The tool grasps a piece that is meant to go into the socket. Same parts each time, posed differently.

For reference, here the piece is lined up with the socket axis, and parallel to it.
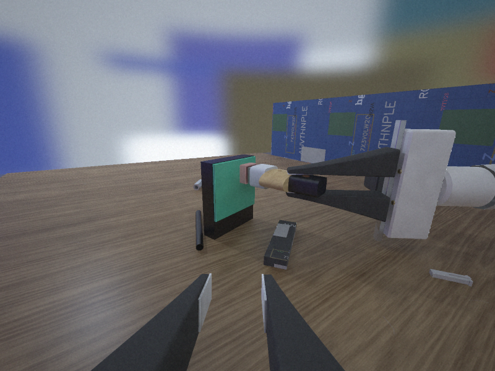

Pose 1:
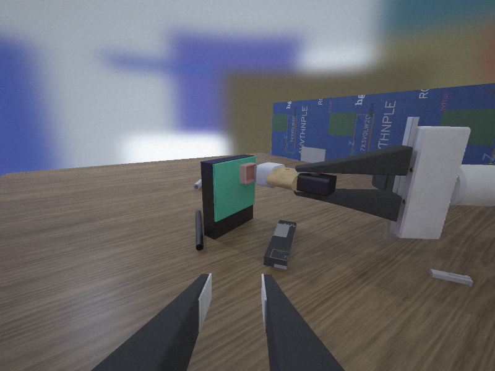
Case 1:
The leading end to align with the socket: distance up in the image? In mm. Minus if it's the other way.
-3

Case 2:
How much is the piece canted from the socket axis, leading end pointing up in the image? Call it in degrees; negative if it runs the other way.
0

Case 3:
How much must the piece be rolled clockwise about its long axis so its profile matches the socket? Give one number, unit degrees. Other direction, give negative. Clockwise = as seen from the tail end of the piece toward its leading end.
0

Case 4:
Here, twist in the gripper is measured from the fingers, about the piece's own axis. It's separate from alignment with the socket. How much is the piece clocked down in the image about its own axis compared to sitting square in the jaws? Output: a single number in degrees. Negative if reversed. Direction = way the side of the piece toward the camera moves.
0

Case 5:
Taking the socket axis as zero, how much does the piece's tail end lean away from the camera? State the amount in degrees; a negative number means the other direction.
0

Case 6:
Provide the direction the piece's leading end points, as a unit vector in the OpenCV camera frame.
[-0.79, -0.18, 0.58]

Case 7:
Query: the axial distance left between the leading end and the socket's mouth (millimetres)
12

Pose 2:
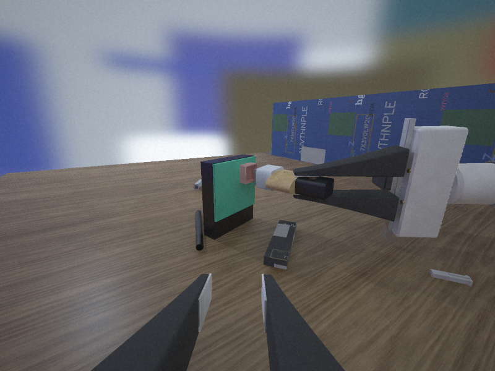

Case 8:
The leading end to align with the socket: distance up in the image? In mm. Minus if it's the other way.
0

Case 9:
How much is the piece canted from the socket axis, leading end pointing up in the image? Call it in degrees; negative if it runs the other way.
0

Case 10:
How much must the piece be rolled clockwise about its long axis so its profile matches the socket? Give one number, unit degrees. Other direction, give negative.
4

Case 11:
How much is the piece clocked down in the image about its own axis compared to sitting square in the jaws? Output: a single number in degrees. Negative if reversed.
1

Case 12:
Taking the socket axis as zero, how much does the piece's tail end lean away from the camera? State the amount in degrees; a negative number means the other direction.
-1

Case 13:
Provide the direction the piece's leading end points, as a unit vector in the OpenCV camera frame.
[-0.78, -0.18, 0.60]

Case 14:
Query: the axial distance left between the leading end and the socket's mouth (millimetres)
9

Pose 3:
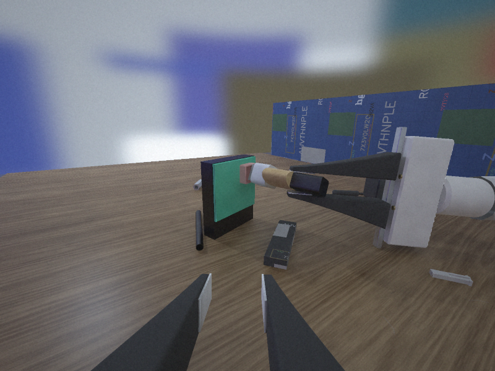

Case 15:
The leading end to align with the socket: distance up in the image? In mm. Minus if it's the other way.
-1

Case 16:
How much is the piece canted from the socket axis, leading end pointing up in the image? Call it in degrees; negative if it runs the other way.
0

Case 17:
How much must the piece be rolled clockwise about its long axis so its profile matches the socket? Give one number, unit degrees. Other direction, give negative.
-25

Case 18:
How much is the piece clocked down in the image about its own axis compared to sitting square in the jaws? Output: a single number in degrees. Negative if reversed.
-18

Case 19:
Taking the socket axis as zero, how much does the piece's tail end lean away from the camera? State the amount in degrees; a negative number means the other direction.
0

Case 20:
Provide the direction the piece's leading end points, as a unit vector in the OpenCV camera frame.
[-0.79, -0.18, 0.58]

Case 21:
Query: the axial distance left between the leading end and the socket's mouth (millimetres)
3

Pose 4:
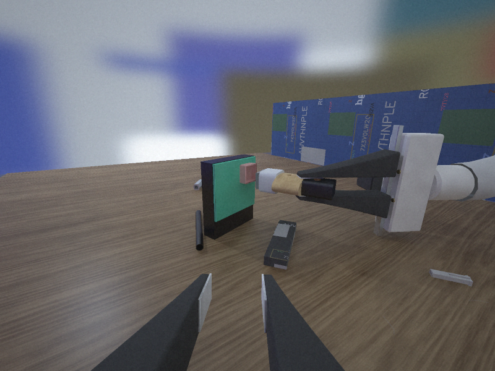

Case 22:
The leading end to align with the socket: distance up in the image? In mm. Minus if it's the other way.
4

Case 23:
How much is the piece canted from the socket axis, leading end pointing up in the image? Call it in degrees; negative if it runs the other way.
-3

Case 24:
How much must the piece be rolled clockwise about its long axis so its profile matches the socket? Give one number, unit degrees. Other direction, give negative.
1

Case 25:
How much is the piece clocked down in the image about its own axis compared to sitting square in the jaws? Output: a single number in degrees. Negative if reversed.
1

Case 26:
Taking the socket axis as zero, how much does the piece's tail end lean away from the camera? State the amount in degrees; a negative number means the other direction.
9

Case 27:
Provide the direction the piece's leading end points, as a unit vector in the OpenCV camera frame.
[-0.88, -0.14, 0.46]

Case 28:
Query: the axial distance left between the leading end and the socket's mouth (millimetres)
11

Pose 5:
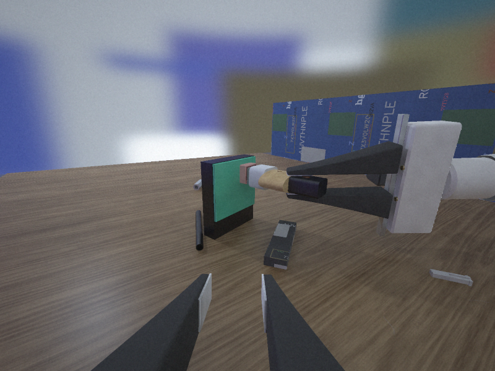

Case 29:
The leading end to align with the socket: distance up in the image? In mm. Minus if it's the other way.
1

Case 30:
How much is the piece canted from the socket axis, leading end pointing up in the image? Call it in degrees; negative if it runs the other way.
0

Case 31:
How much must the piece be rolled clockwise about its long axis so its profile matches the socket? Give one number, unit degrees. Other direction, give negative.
-1

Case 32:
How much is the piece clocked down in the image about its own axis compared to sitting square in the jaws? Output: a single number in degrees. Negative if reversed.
-7

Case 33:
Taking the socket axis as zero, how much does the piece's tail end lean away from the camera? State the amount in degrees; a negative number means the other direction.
0

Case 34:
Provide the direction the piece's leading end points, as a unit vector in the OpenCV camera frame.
[-0.79, -0.18, 0.58]

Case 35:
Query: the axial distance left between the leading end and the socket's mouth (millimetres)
4
